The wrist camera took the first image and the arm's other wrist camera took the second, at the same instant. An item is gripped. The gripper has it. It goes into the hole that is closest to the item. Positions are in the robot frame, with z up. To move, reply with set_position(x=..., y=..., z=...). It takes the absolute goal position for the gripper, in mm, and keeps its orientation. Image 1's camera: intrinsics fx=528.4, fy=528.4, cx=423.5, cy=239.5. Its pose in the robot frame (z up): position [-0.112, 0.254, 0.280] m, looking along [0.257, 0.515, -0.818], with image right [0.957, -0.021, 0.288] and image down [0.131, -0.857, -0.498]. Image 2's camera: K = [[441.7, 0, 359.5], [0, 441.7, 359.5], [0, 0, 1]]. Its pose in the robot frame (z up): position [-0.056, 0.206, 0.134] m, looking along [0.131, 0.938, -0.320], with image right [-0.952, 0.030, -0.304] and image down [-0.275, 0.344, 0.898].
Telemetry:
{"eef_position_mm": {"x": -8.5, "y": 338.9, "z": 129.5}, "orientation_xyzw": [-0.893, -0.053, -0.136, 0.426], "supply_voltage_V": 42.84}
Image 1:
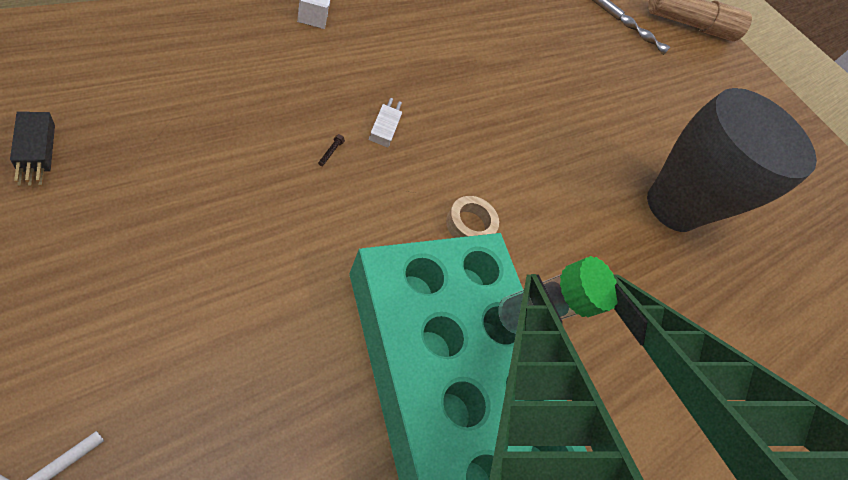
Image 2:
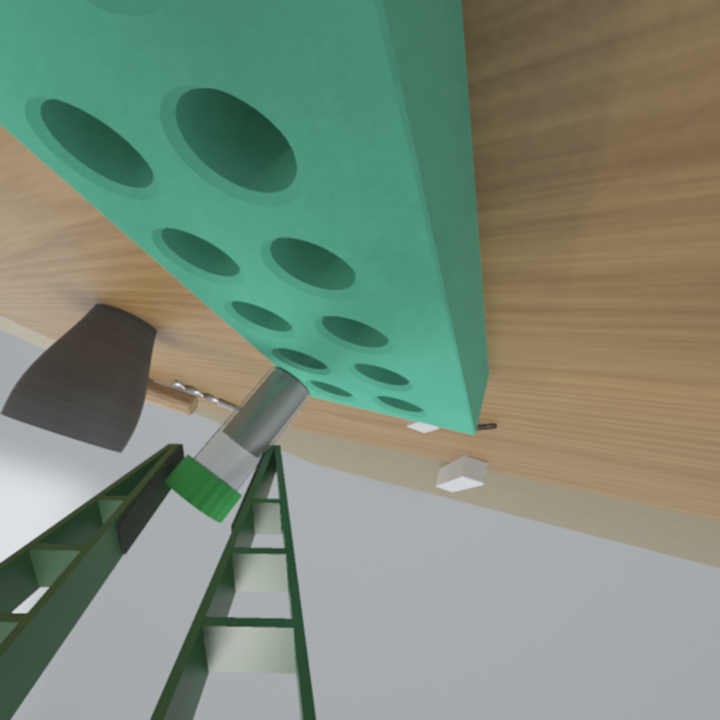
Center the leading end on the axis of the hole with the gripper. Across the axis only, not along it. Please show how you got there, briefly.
Now at {"x": -8.5, "y": 338.9, "z": 129.5}
Move by {"x": -0.8, "y": -1.3, "z": 0.0}
x: -8.5 - 0.8 = -9.3
y: 338.9 - 1.3 = 337.6
z: 129.5 + 0.0 = 129.5
So: set_position(x=-9.3, y=337.6, z=129.5)
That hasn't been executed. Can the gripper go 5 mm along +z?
set_position(x=-8.5, y=338.9, z=134.5)
